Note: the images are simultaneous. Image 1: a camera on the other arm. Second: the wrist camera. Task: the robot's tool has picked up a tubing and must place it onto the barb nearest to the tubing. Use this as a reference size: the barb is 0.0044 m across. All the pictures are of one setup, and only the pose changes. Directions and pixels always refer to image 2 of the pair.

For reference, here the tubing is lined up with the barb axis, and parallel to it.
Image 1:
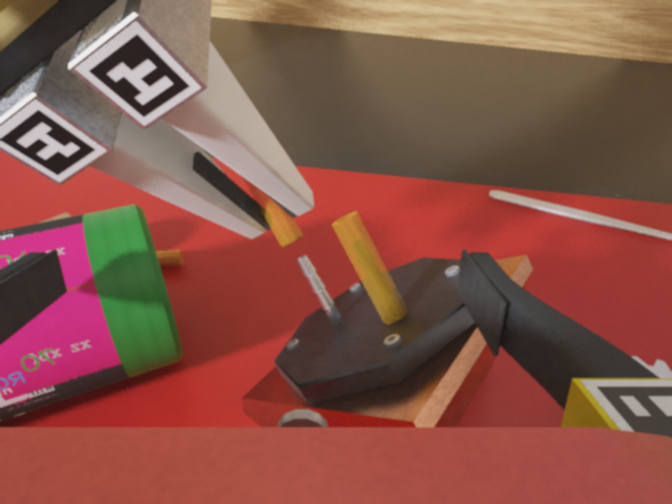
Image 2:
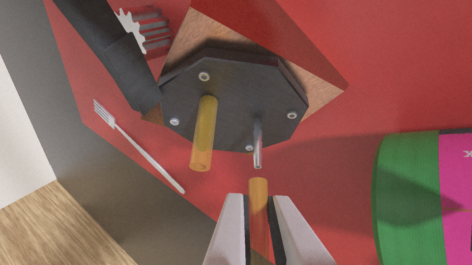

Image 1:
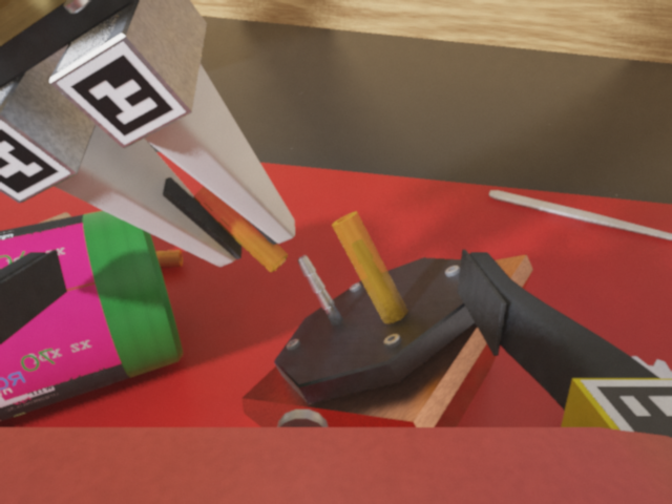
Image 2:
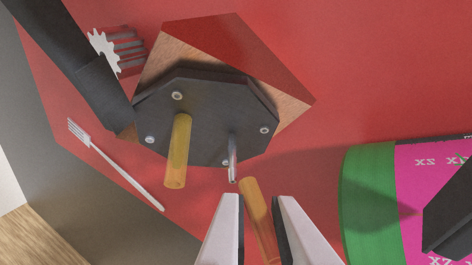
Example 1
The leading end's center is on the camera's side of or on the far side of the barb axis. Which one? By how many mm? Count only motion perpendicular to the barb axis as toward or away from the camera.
camera's side, 4 mm
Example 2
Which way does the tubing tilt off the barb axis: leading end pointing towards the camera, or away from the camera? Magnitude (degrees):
away, 8°
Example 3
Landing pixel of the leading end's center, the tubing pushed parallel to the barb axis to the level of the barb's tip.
(246, 177)
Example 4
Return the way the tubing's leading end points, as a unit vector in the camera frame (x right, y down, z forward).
[-0.26, -0.67, 0.69]
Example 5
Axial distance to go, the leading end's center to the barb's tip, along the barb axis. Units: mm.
2 mm

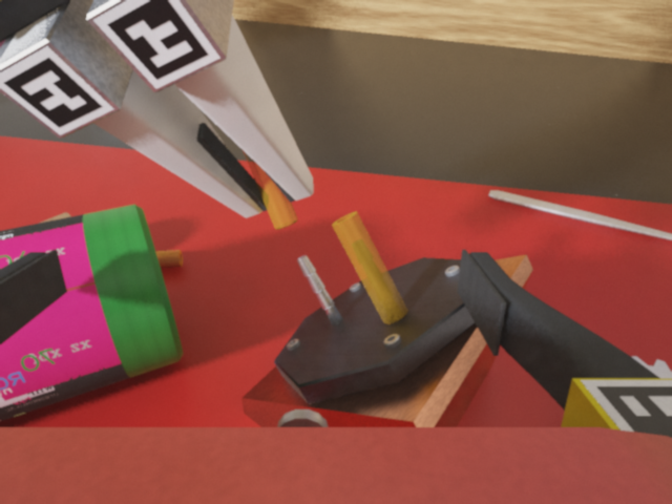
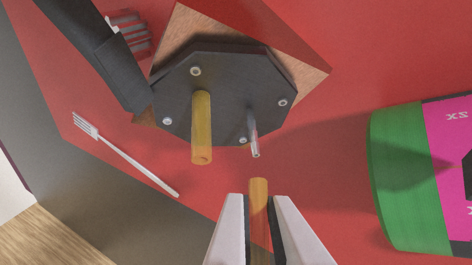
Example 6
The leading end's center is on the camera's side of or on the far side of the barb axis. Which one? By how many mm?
far side, 1 mm
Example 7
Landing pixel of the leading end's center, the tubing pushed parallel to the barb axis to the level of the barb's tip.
(254, 156)
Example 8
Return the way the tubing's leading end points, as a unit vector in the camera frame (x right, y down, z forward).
[0.05, -0.83, 0.56]
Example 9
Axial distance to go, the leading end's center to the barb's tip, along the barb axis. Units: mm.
12 mm
